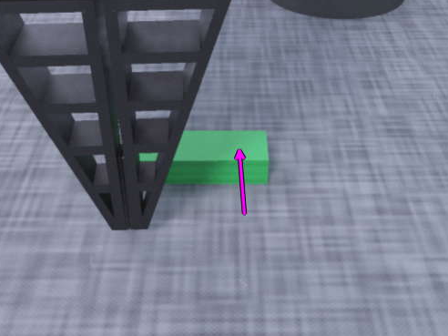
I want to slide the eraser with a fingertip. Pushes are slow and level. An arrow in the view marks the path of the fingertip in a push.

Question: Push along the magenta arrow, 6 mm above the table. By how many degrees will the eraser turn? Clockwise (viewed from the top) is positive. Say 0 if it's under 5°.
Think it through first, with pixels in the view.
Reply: The push goes from (244, 213) to (239, 150).
In the view, it goes mostly up.
The center of mass is at (201, 156).
The push's line passes right of the center of mass.
Pushing up, right of the center of mass, turns it counterclockwise.
Answer: -34
